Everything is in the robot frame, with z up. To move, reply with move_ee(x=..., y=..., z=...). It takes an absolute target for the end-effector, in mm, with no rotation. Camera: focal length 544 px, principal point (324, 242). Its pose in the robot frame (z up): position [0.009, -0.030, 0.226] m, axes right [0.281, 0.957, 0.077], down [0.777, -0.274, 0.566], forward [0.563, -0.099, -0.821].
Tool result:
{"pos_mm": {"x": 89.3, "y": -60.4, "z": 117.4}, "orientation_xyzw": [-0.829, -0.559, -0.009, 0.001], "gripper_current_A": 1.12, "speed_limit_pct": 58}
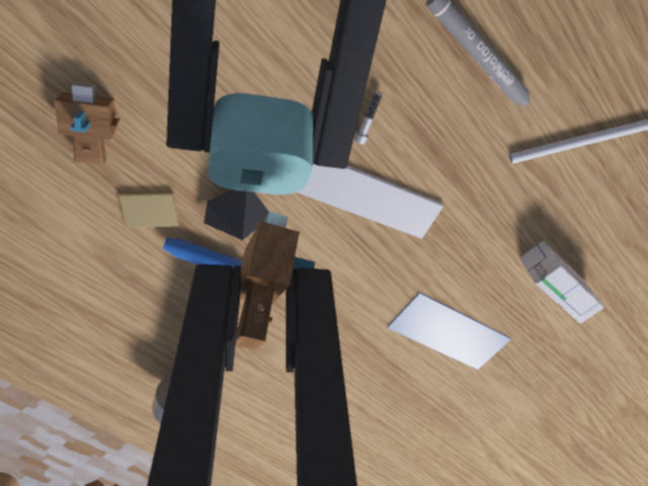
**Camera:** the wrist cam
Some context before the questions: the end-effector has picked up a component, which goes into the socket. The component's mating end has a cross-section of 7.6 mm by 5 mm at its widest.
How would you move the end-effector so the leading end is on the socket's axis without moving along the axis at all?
move_ee(x=83.6, y=-65.3, z=119.7)
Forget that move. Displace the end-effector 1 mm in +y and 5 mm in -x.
move_ee(x=84.3, y=-59.4, z=117.4)
